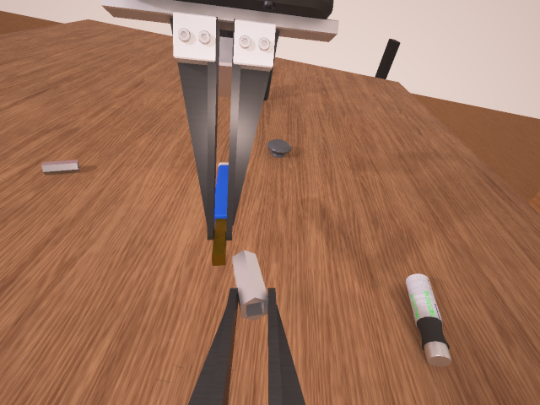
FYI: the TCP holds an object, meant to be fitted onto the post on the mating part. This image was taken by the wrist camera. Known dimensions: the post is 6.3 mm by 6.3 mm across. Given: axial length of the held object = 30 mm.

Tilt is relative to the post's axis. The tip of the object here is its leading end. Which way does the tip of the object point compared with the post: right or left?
Left
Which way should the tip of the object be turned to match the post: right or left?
Right
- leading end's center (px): [244, 260]
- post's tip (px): [218, 260]
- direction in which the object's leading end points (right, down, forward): [-0.22, -0.47, 0.86]
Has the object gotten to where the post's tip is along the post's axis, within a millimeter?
yes
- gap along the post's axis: 0.7 mm
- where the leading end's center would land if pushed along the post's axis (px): [244, 259]
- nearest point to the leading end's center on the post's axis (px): [218, 261]
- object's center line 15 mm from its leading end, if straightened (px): [245, 282]
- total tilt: 6 deg
